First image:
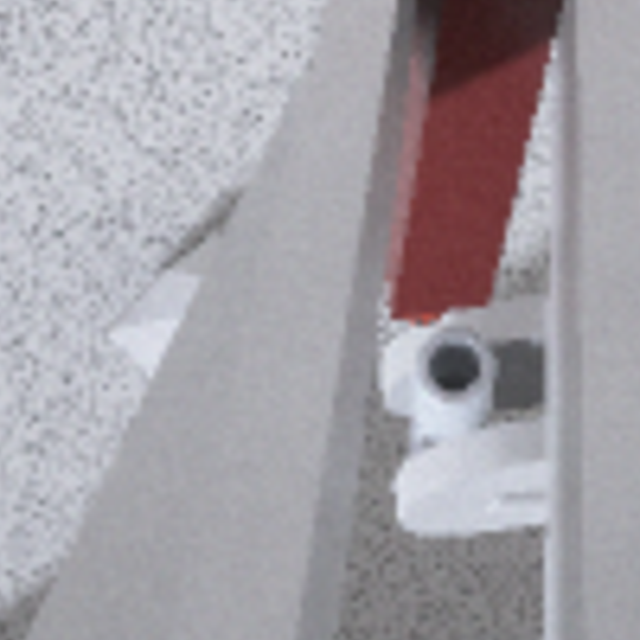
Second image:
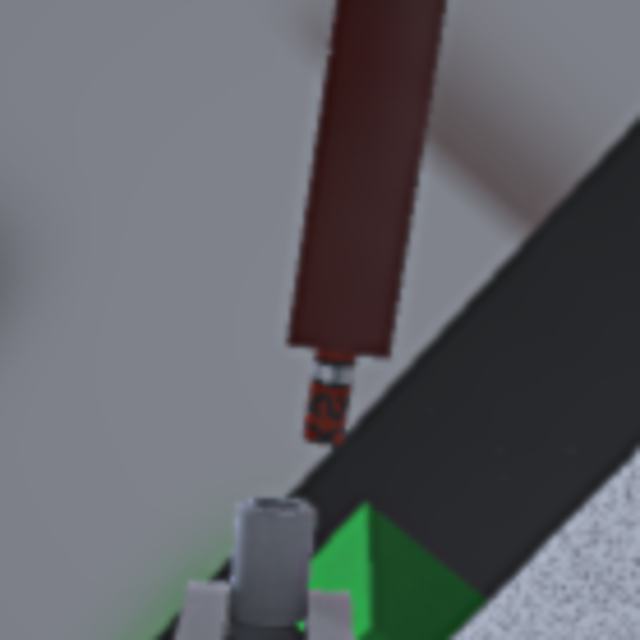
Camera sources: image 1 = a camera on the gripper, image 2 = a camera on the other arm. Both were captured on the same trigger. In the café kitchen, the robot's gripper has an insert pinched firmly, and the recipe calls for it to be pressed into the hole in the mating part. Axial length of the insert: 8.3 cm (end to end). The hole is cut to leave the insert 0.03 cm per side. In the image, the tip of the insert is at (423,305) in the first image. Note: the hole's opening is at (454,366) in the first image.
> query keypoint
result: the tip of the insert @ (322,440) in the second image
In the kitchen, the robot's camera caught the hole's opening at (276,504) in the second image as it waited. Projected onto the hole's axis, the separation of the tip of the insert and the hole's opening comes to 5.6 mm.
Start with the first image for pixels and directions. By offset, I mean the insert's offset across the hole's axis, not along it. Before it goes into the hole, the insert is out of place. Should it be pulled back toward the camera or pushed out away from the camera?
Pulled back

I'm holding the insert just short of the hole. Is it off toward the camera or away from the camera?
It's off away from the camera.
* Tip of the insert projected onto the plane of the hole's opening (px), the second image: (317,501)
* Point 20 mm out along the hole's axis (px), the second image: (295,277)

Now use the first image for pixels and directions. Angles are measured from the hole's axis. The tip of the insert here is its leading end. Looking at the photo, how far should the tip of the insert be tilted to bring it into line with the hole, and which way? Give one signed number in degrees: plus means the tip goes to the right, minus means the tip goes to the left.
4°
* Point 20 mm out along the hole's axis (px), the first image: (460,281)
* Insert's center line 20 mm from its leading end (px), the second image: (356,218)
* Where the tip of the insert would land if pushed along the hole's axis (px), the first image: (422,328)
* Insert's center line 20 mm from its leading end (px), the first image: (444,194)
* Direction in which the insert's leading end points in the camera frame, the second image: [-0.15, 0.97, 0.20]

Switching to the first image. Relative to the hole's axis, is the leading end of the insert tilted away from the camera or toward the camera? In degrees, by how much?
Toward, 4°

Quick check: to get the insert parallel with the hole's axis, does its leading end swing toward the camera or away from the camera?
Away

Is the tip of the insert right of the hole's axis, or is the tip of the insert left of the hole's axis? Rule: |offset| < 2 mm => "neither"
Left

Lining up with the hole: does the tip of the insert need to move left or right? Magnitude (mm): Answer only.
Right, 2.9 mm
